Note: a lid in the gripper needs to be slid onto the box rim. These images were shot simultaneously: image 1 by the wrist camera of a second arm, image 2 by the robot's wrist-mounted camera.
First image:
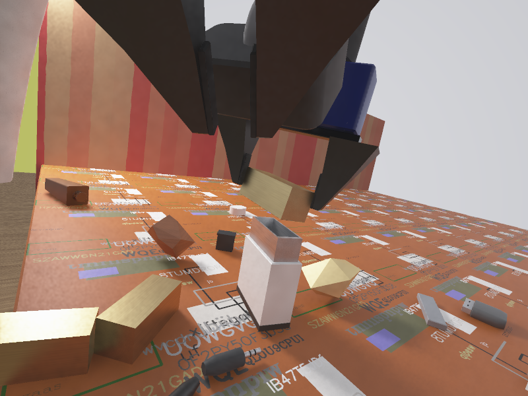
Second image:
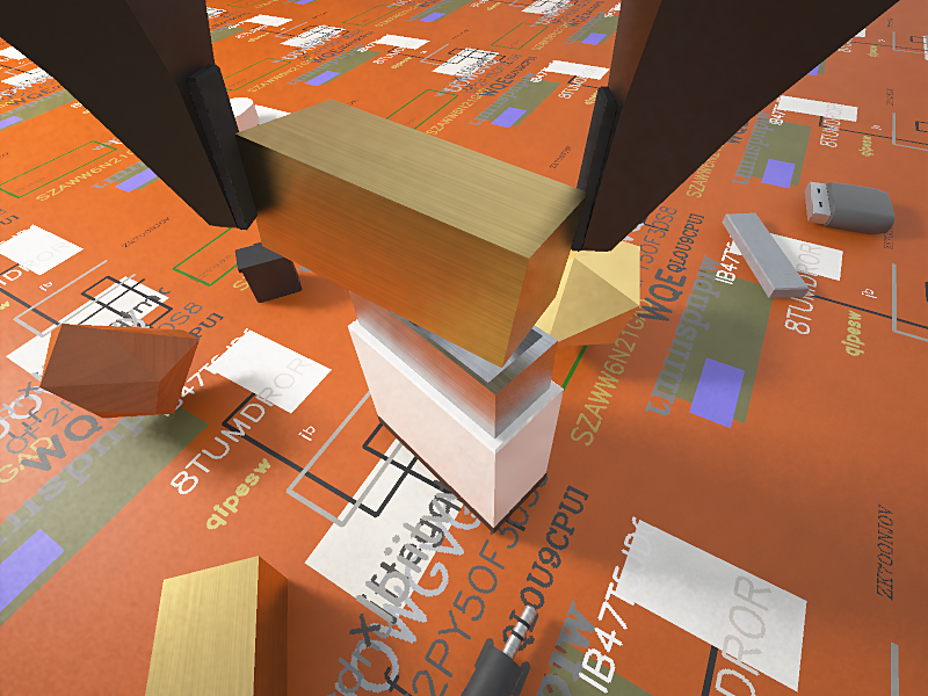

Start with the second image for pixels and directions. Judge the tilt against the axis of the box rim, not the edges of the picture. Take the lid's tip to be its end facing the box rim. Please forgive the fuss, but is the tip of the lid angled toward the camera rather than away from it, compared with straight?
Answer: Yes

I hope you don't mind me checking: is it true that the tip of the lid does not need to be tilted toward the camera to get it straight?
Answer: Yes

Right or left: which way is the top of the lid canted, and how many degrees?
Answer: Right, 9 degrees

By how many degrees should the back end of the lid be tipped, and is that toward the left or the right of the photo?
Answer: 9°, toward the left.

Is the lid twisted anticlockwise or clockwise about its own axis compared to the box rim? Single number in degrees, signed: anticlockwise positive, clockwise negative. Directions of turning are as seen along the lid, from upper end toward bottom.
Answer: 14

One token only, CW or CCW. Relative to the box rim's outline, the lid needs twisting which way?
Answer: CW

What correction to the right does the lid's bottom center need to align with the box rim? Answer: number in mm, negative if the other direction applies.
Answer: 6.6

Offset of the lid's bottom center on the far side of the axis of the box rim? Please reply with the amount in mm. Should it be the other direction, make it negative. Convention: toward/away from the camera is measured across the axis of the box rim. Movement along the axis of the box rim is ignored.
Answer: -4.4

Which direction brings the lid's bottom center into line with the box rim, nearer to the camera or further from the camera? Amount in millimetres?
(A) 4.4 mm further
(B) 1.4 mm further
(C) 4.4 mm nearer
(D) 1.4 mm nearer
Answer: A

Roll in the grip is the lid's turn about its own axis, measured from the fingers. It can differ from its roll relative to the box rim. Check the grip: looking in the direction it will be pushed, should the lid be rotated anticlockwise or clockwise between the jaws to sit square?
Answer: It should be rotated anticlockwise between the jaws.

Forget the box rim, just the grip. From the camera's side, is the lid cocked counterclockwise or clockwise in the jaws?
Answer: clockwise
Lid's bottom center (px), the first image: (269, 207)
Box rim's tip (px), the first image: (275, 226)
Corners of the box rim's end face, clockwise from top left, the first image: (252, 216), (273, 217), (302, 238), (277, 237)
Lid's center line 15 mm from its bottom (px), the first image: (275, 188)
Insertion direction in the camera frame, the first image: [-0.17, 0.97, 0.17]
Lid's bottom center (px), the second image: (408, 272)
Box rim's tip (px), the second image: (443, 305)
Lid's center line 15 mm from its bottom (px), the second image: (409, 206)
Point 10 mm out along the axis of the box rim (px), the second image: (439, 273)
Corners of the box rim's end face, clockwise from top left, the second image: (344, 276), (404, 240), (557, 340), (495, 395)
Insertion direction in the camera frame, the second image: [0.04, 0.64, 0.77]
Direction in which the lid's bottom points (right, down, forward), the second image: [-0.10, 0.69, 0.72]
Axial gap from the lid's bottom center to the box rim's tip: 15.3 mm
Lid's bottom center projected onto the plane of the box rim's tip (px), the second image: (416, 323)
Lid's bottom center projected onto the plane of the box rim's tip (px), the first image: (266, 225)
